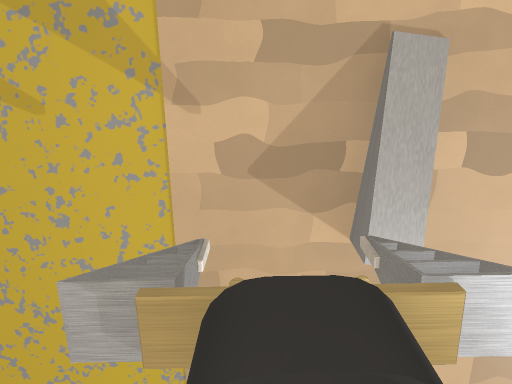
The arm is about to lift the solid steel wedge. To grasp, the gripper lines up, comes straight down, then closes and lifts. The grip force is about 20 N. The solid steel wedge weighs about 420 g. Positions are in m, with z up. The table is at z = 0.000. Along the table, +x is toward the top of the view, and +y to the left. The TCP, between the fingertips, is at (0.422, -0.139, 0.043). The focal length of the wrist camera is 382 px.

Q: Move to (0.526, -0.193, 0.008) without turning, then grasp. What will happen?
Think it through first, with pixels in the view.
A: Open fingertips: (328, 5) and (474, 1)
Their height above the table: 0.008 m
Way in: clear.
Between the pads: nothing. They close 0.028 m to the side of it.
Answer: The fingers miss it, and close on air.
